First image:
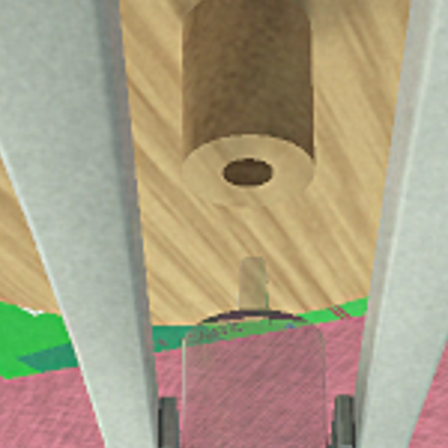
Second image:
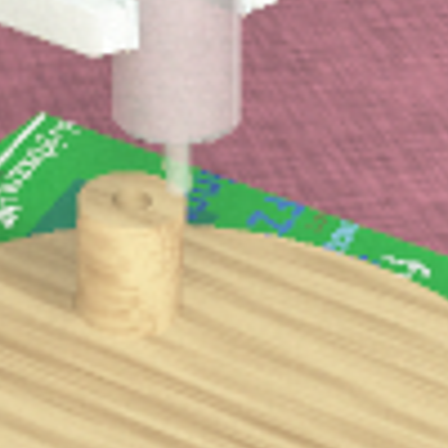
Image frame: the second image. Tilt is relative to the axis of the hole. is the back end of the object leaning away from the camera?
yes

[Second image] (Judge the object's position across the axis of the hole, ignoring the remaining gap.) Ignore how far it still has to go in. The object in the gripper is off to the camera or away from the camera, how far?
To the camera, 7.5 mm.

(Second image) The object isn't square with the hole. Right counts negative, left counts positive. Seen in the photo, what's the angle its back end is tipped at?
3°

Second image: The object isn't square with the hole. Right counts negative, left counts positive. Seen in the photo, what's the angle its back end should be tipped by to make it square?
-3°

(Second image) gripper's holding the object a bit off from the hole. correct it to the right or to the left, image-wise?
to the left

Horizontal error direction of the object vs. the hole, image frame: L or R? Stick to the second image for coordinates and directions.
R

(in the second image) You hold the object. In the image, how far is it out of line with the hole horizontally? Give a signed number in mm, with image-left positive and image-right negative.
-6.5 mm
